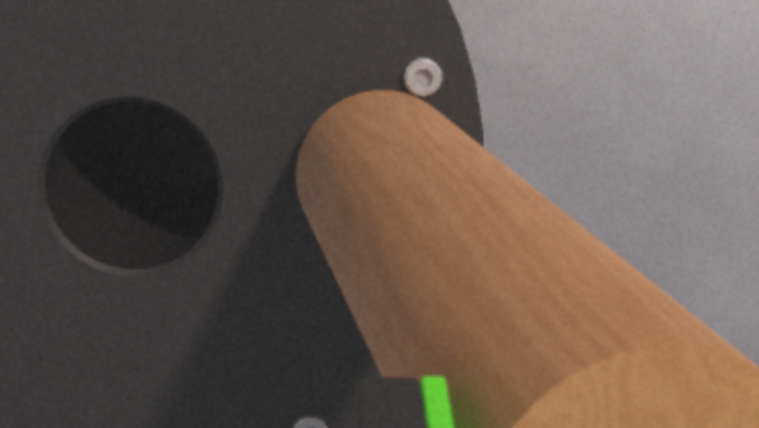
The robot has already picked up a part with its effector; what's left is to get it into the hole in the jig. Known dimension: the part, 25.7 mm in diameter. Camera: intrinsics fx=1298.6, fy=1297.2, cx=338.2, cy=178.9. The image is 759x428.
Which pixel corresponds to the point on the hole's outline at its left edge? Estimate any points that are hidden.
[44, 188]
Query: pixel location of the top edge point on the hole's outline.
[127, 102]
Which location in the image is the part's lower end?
[380, 173]
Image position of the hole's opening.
[130, 188]
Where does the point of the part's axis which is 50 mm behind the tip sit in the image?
[455, 268]
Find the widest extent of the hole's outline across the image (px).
175 px
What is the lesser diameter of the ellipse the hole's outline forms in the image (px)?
166 px
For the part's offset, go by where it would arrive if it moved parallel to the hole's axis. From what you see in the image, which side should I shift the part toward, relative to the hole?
The left
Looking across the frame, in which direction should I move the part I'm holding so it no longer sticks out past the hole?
To the left.
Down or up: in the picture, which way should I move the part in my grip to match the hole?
down
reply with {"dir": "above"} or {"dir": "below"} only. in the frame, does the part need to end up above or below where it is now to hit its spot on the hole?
{"dir": "below"}
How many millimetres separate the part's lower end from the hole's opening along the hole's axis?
2.0 mm
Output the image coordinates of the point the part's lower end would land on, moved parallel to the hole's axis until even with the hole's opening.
[379, 170]
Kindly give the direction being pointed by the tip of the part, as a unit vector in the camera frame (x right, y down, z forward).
[-0.14, -0.22, 0.96]
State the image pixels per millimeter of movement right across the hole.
6.5
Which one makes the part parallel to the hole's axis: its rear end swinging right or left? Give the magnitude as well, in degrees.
Left, 8°
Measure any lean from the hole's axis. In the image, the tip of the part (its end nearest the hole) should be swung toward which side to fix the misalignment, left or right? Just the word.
right
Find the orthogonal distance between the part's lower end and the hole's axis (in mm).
38.4 mm
